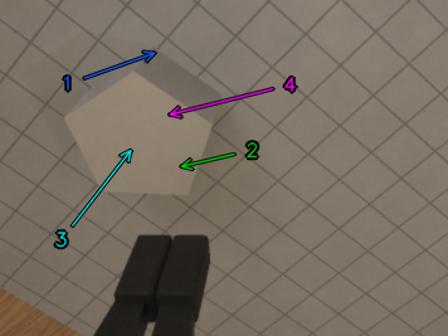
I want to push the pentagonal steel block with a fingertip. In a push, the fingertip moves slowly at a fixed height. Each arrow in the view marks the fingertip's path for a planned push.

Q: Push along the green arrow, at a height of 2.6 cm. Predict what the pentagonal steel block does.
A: It slides, and turns clockwise by about 20° (seen from above).
